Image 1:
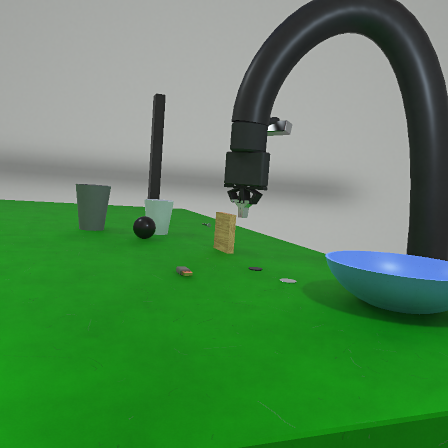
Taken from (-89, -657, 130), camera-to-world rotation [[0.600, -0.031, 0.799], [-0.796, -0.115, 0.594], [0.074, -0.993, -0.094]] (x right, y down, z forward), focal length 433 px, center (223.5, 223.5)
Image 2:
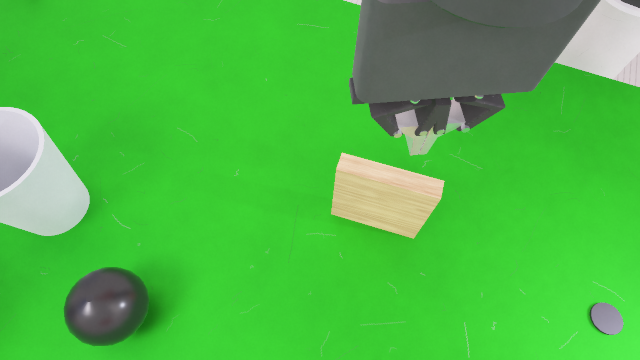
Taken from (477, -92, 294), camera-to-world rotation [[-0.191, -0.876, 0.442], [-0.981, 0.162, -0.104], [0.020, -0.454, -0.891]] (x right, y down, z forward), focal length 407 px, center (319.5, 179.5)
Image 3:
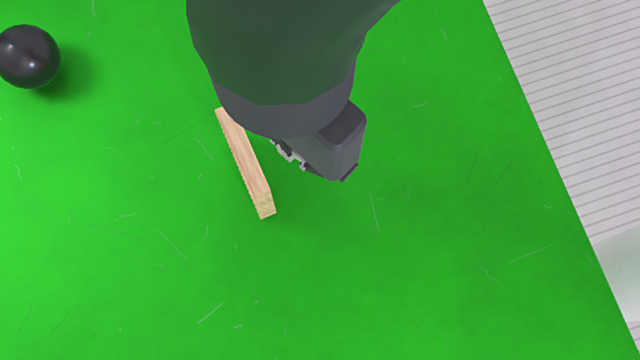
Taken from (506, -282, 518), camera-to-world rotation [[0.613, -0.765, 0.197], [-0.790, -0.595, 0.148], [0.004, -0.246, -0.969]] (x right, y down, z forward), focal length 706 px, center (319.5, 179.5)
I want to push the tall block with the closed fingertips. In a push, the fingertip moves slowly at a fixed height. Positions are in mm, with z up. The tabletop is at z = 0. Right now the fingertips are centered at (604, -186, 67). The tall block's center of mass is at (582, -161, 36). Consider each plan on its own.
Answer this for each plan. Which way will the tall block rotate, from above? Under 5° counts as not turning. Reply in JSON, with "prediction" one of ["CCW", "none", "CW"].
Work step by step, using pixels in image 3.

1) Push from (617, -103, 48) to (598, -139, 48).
Center of mass: (247, 164)
Path: (214, 74) to (235, 124)
Looking along the push, its line passes 4 mm left of the center of mass.
That leaves almost no lever to turn it.
Answer: {"prediction": "none"}

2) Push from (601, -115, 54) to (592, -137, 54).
Center of mass: (247, 164)
Path: (211, 97) to (227, 125)
The line of the push goes through the center of mass.
That leaves almost no lever to turn it.
Answer: {"prediction": "none"}
